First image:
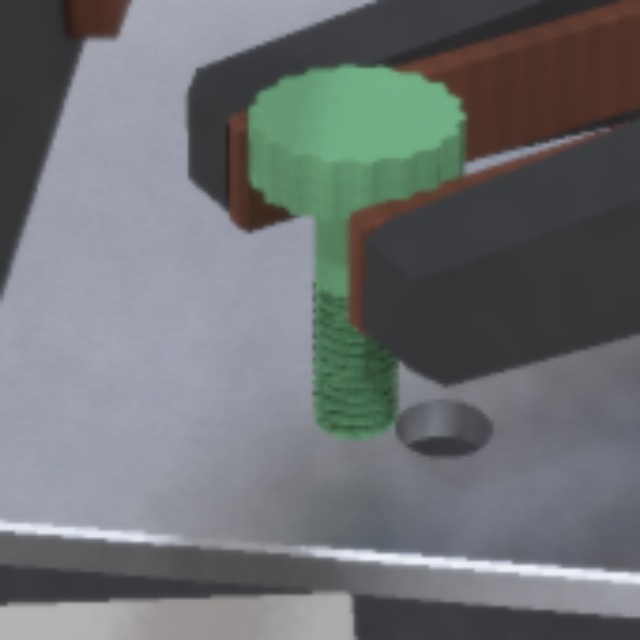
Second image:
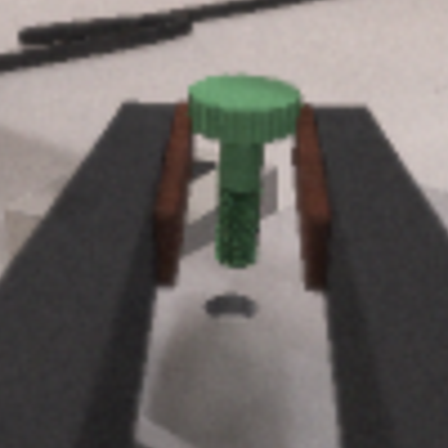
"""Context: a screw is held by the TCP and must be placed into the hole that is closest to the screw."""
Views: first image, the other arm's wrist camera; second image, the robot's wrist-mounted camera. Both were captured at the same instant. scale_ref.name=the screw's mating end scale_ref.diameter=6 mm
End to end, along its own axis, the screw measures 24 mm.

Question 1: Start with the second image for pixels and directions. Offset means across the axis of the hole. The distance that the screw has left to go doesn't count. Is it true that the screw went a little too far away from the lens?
Yes
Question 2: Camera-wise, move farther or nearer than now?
Nearer
